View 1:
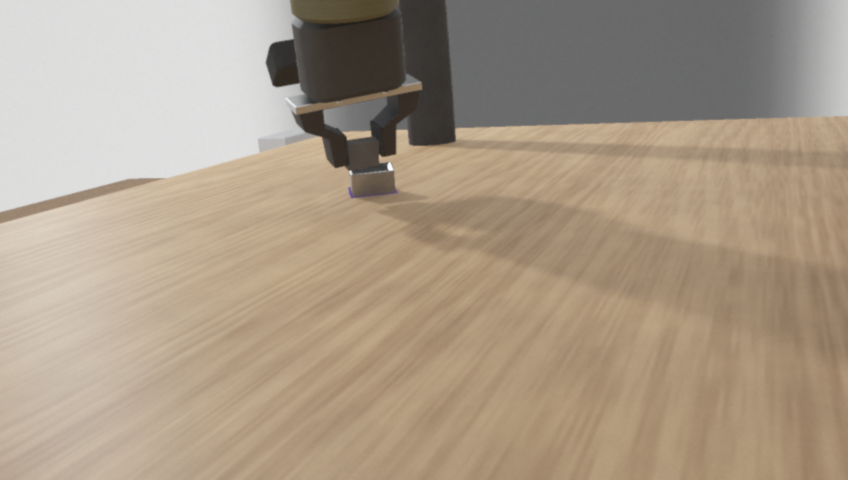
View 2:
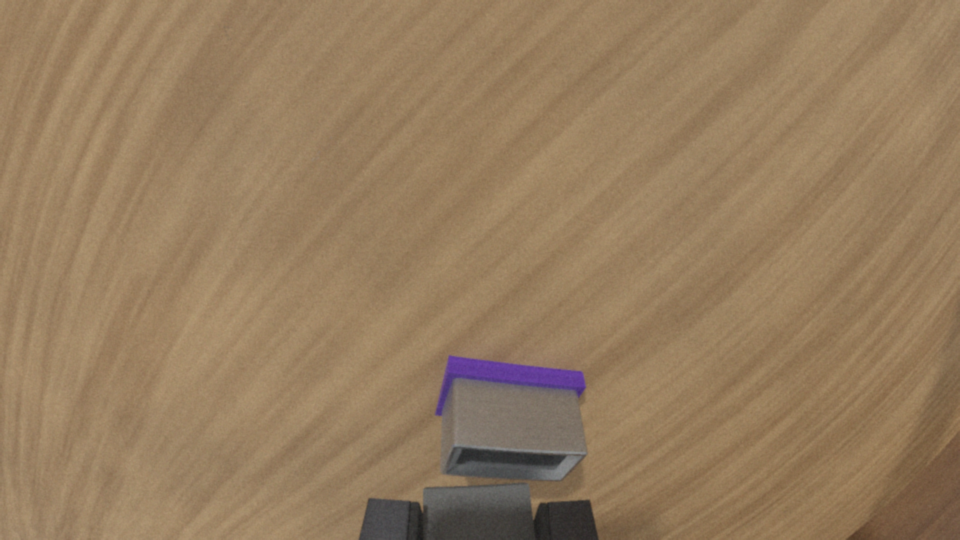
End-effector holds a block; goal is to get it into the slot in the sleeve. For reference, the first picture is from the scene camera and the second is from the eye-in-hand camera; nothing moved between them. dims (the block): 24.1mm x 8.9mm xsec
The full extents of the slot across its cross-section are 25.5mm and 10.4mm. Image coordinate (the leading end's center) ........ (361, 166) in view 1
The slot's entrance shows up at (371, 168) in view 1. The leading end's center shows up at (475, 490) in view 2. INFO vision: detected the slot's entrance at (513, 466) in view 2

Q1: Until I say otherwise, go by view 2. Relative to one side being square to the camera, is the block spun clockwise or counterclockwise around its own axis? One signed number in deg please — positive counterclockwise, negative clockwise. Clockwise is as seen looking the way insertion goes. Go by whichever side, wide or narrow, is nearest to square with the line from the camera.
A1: -1.0

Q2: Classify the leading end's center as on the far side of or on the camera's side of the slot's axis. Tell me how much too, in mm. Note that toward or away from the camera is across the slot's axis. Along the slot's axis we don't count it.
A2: 3 mm to the far side

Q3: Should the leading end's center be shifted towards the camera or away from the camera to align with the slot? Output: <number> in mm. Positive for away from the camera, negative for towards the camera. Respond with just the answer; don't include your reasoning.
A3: -3

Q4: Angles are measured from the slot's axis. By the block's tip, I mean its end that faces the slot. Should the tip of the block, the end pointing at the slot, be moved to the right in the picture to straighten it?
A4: Yes

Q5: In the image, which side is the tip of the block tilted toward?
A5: Left

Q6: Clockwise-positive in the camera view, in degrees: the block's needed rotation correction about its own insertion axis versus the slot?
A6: 13.3°

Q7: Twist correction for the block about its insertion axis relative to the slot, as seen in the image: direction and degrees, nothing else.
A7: clockwise 13.3°

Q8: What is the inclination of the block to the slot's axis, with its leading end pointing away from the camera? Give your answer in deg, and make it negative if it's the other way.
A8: -1.5
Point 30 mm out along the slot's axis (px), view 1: (368, 129)
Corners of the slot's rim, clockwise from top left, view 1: (353, 167), (387, 163), (389, 169), (355, 172)
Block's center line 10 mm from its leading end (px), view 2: (478, 530)
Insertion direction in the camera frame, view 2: [-0.02, -0.65, 0.76]
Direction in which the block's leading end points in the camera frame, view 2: [-0.06, -0.67, 0.74]
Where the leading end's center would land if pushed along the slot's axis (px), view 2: (475, 473)
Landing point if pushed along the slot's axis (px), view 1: (362, 172)
